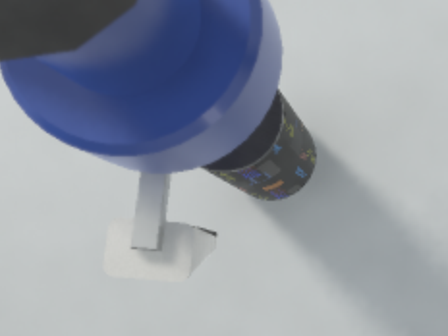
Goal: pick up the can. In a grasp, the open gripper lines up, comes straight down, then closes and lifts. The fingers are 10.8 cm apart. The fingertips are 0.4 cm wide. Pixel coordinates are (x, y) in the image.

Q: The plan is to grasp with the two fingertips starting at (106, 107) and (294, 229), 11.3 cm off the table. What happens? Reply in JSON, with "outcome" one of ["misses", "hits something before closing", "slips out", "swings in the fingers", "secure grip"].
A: {"outcome": "slips out"}
